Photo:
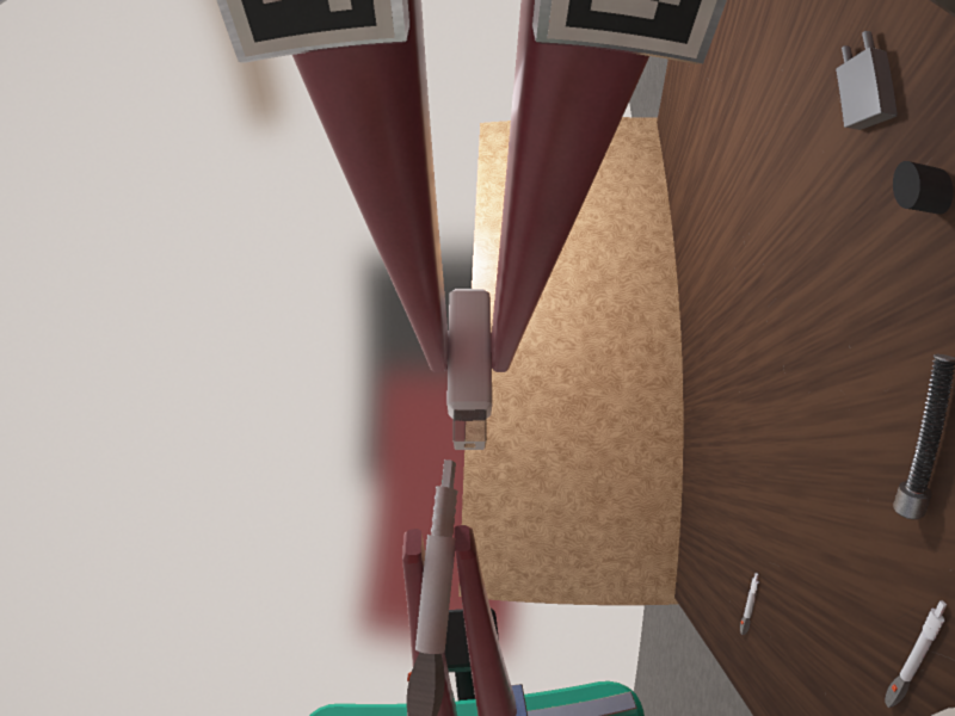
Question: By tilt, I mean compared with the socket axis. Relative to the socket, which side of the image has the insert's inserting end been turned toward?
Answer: Right
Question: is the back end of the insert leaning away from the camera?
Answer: yes
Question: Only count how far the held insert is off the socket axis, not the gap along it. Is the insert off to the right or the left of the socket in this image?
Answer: The left
